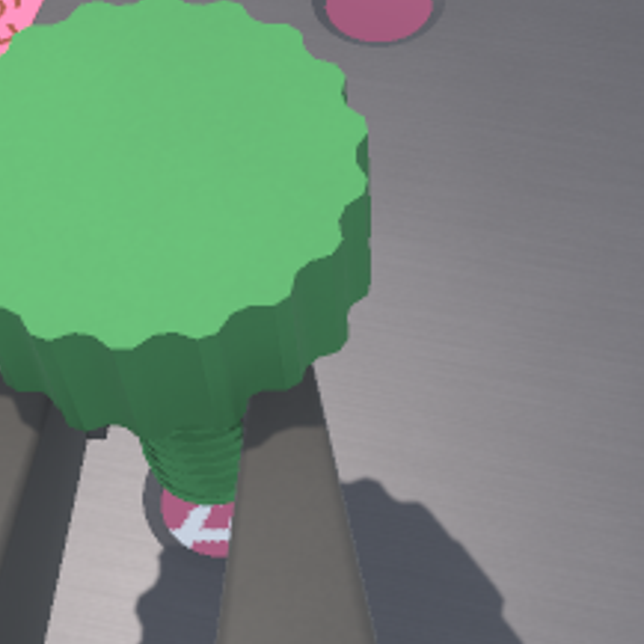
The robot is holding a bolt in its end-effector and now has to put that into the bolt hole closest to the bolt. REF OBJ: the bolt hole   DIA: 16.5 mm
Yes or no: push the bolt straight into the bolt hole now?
Yes. It's lined up and straight, so push it straight in.
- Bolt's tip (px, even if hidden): (214, 446)
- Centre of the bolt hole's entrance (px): (226, 491)
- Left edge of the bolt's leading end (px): (153, 462)
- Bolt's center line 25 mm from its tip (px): (186, 332)
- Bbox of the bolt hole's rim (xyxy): [159, 432, 293, 553]
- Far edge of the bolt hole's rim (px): (212, 434)
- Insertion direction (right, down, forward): [0.00, 0.53, 0.85]
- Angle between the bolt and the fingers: 73°
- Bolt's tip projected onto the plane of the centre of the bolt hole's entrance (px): (225, 490)
